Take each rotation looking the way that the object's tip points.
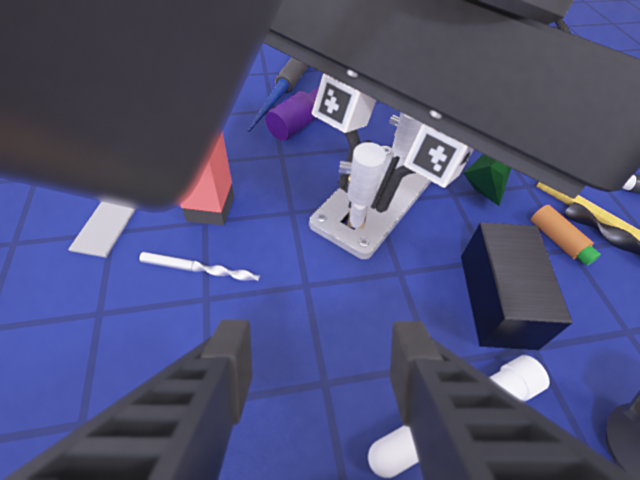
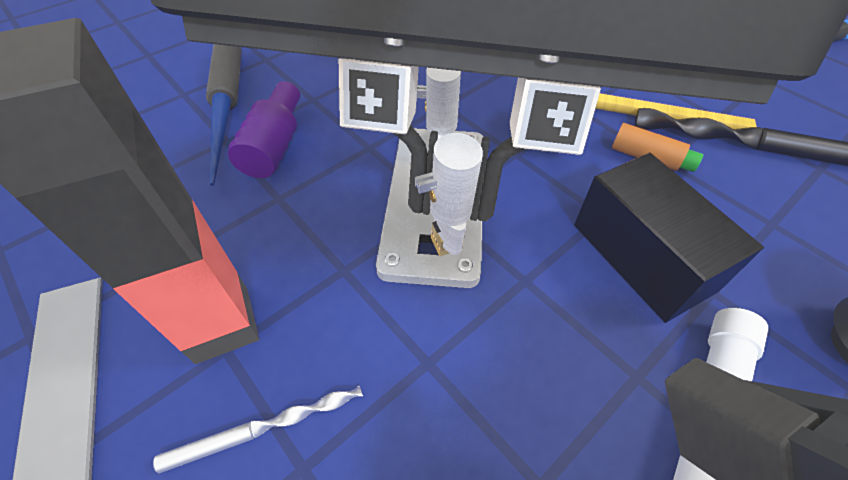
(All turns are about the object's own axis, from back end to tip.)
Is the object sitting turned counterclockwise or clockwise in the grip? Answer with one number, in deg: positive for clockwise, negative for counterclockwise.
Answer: -28
